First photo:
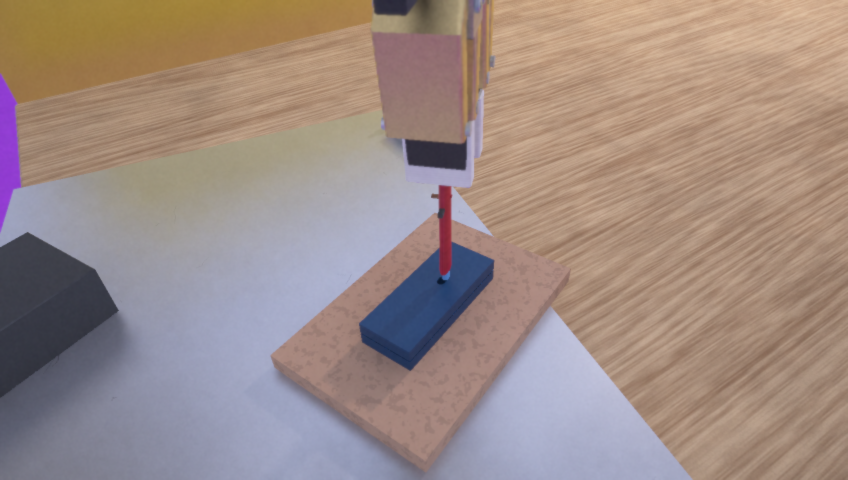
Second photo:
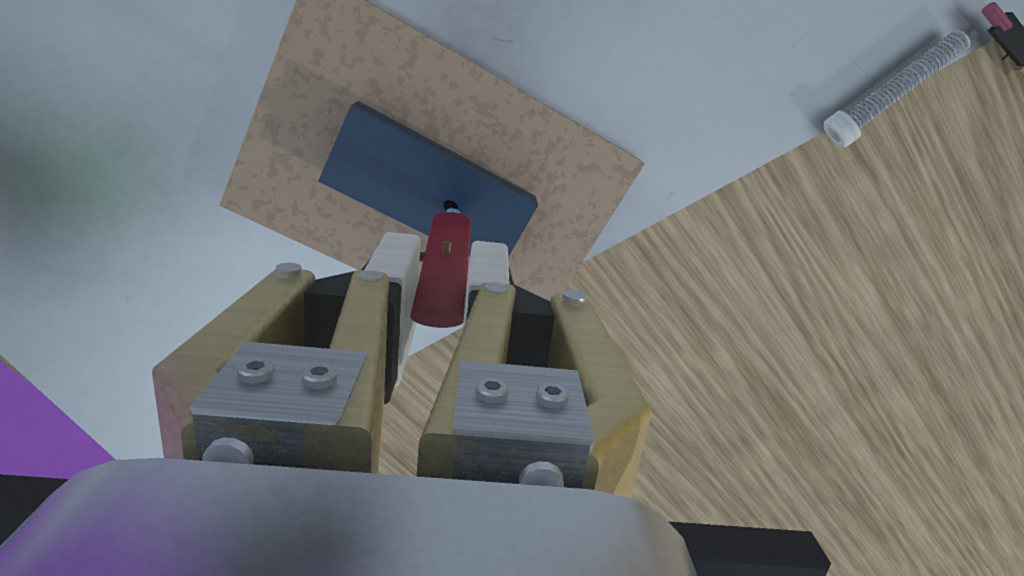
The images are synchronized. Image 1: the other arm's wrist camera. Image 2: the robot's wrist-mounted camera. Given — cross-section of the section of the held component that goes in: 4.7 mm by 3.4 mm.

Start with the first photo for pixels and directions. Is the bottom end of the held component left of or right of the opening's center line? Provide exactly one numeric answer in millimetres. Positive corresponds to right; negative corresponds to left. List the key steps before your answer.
Leading end at [445, 276], opening at [441, 280]
Gap along the axis ≈ 1.8 mm
Pushed straight in, it lands at [445, 279]
Its miss has a component of 4.2 px right
Scale that way ≈ 2.08 px/mm
Offset = 4.2 / 2.08 = 2.0 mm
=> 2.0
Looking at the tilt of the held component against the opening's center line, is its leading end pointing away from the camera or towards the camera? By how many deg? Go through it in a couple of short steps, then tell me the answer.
If it were straight, the held component would be seen about 46° from end-on
It's seen about 46° from end-on
Its tail end leans 46 - 46 = 0°
=> 0 degrees
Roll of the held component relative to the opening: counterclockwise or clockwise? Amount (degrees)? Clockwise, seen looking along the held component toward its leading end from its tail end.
Counterclockwise, 22 degrees
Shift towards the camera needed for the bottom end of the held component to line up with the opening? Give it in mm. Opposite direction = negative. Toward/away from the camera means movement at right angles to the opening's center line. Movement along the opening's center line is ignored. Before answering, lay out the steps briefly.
The first photo: leading end at [445, 276], opening at [441, 280]
The second photo: leading end at [452, 213], opening at [450, 206]
Let g be the gap along the axis, d the offset away from the first photo's camera, and s the offset to the right in the first photo
s ≈ 2.0 mm
In the first photo it looks 1.7 mm out along the axis: 0.72 g + 0.7 d = 1.7
In the second photo it looks 1.1 mm across the axis (right is positive): 0.95 d + 0.3 s = 1.1
Solving: g = 1.8 mm, d = 0.5 mm
=> 0.5
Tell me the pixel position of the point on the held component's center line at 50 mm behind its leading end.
[444, 190]
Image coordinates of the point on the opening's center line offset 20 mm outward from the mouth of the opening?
[441, 249]
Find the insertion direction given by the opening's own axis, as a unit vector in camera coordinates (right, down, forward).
[0.03, 0.77, 0.64]
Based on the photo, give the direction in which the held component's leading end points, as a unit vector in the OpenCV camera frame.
[0.03, 0.77, 0.64]
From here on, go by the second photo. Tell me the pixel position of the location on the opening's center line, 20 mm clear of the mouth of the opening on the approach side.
[447, 223]
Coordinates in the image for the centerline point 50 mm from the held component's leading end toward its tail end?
[445, 266]
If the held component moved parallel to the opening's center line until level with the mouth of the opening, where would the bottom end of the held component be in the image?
[453, 211]
